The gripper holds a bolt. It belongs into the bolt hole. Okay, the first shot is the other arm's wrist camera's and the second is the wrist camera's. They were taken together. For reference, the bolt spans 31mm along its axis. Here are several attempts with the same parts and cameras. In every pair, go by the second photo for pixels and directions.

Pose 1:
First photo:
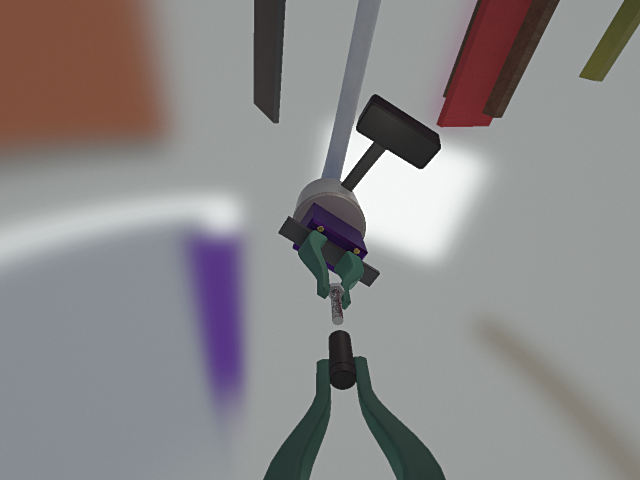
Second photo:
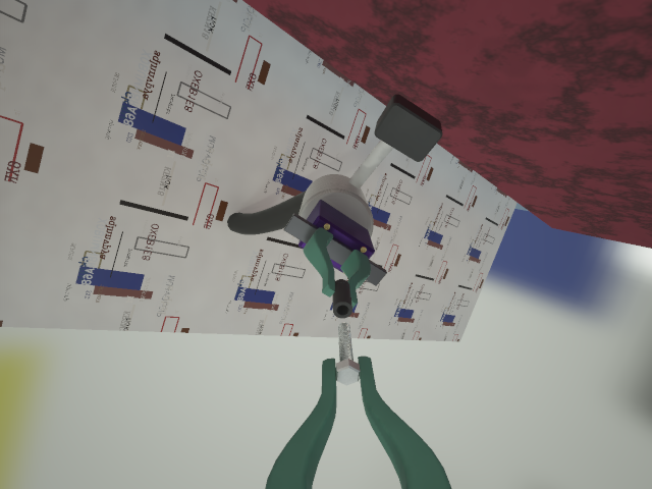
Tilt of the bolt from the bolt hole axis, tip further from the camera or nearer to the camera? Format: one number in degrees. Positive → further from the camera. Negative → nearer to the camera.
0
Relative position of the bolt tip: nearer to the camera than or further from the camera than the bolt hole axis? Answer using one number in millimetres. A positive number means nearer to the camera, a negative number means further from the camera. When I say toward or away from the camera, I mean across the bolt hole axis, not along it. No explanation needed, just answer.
0.0
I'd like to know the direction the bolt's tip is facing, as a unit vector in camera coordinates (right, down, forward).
[-0.01, -0.40, 0.92]

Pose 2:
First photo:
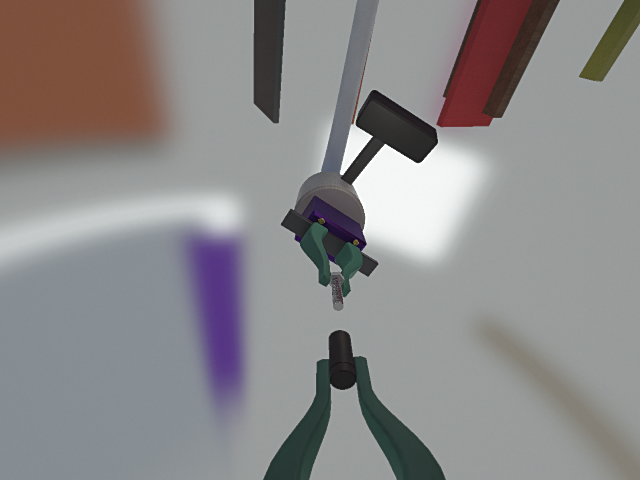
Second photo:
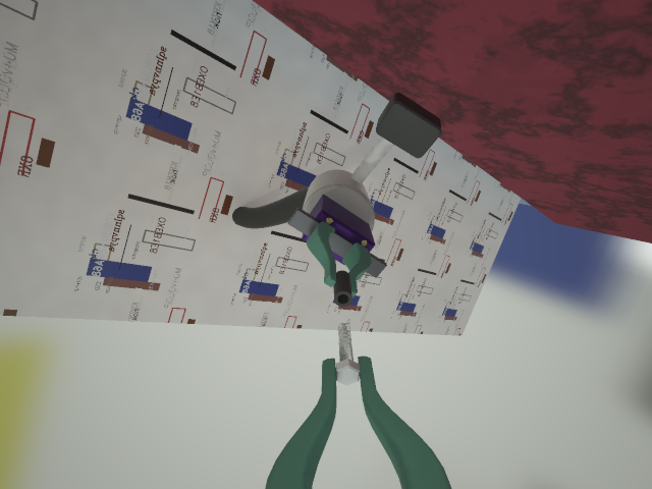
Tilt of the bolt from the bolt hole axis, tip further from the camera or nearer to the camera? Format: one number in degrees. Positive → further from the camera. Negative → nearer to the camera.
1
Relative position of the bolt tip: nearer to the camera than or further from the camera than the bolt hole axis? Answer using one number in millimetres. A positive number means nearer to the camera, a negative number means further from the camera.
1.1
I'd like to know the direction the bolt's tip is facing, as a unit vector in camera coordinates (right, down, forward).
[-0.01, -0.40, 0.92]

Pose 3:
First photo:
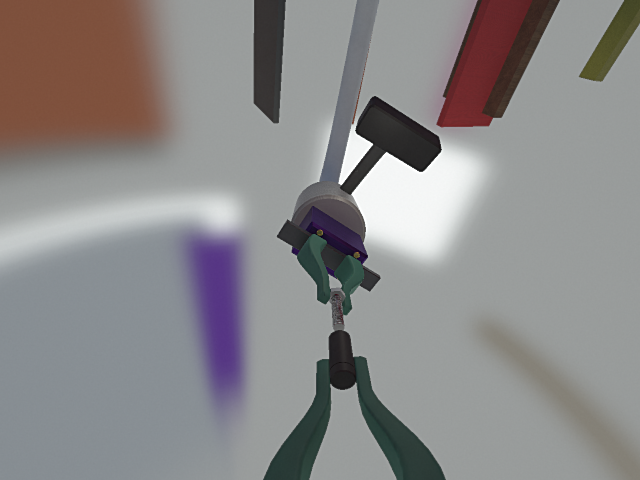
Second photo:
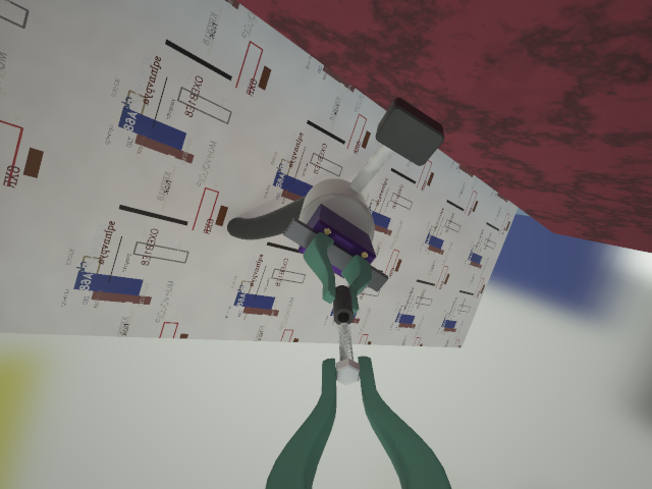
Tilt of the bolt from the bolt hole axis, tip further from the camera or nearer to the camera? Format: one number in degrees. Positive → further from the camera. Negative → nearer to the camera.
0
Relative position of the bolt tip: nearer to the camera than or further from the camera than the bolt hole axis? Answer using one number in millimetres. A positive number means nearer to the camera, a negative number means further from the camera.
0.1
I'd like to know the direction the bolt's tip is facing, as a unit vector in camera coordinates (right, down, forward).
[-0.01, -0.39, 0.92]

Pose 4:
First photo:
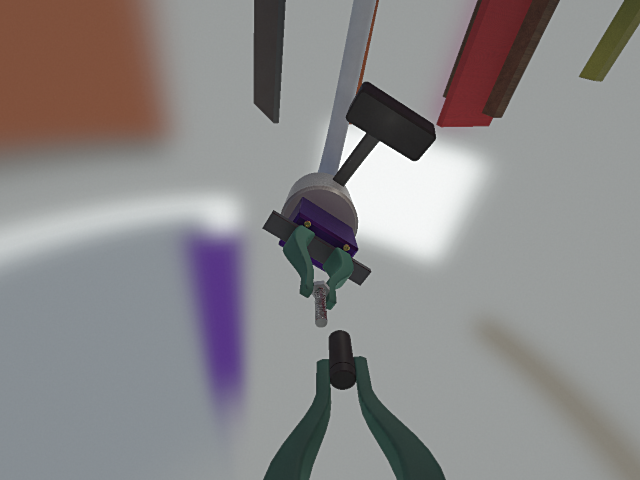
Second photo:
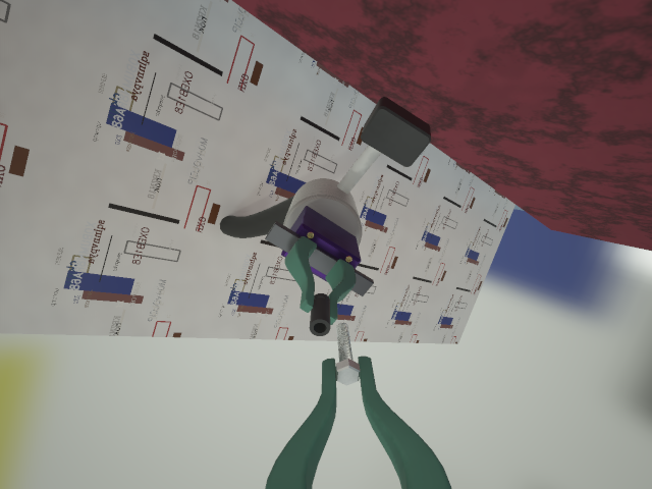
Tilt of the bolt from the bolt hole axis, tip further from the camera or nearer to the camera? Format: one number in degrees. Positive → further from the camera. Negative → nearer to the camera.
0
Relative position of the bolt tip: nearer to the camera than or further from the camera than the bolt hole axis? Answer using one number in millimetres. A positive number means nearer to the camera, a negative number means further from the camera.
2.3
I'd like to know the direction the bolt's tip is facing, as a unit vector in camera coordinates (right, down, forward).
[-0.04, -0.40, 0.92]

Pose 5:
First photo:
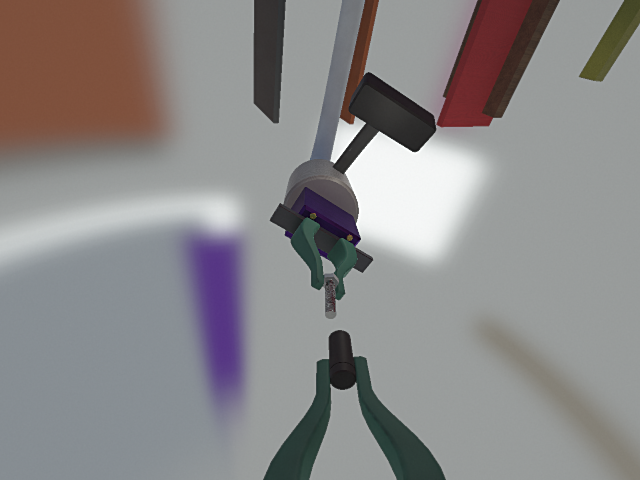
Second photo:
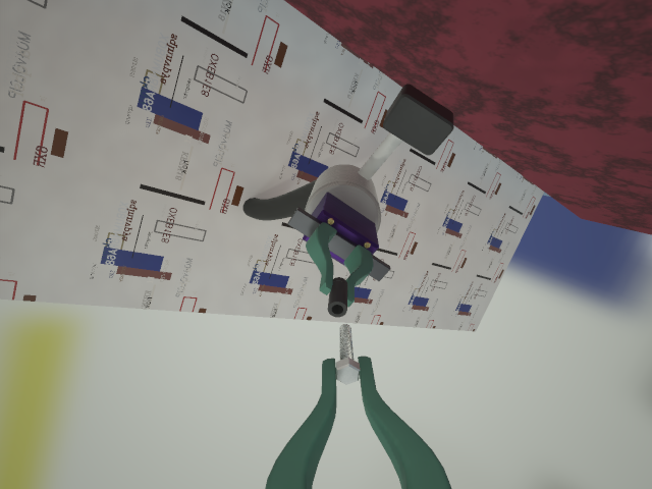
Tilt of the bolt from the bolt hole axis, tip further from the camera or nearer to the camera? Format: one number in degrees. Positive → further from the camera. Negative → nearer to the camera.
6
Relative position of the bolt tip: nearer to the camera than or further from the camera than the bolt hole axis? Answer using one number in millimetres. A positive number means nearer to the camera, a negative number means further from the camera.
0.6
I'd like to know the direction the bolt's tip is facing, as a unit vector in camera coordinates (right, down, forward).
[0.01, -0.35, 0.94]

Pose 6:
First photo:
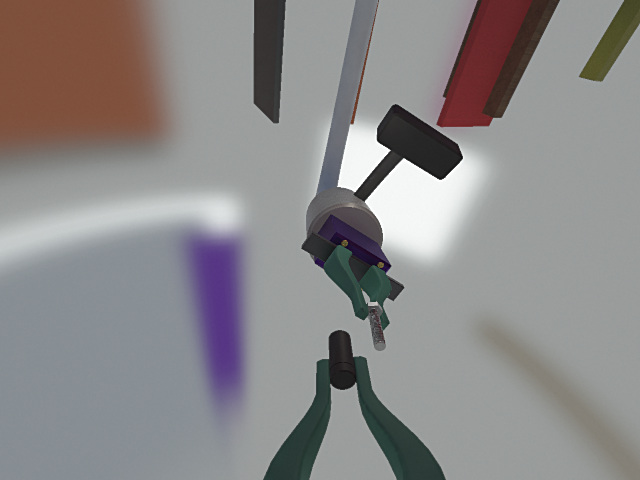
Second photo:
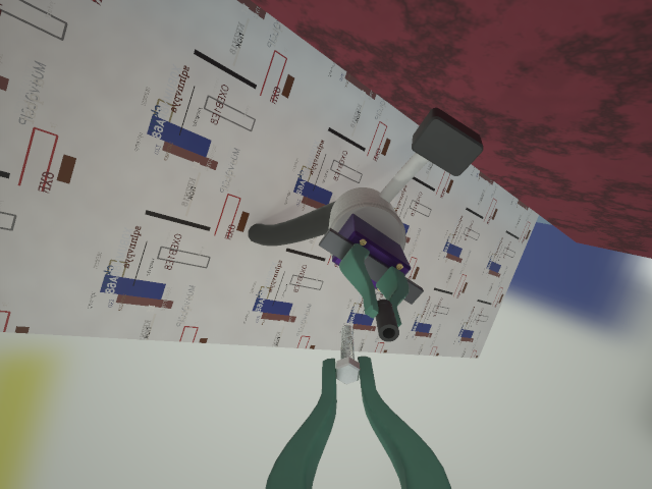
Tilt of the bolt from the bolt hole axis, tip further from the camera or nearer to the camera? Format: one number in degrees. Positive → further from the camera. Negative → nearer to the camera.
3
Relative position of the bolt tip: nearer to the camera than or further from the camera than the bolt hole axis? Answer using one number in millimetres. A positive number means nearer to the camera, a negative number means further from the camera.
6.8
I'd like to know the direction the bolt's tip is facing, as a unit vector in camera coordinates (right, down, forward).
[0.04, -0.33, 0.94]
